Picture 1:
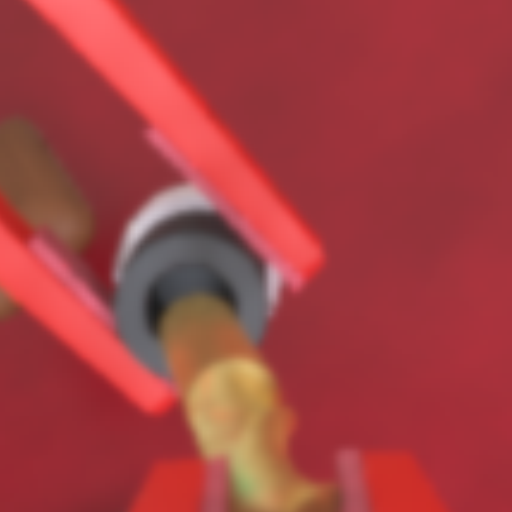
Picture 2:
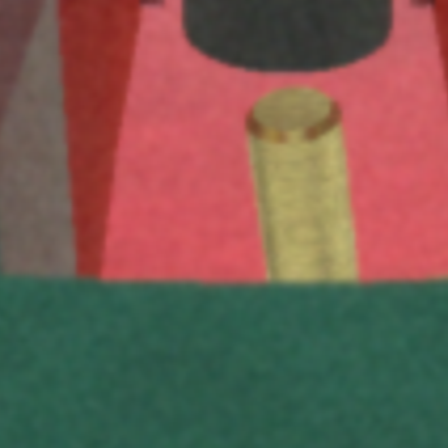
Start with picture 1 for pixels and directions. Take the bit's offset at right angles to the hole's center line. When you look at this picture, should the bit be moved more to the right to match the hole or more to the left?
left

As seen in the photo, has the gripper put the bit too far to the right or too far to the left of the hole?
It has put it too far to the right.

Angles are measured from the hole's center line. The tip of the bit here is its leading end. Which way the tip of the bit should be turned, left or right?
It should be turned to the right.
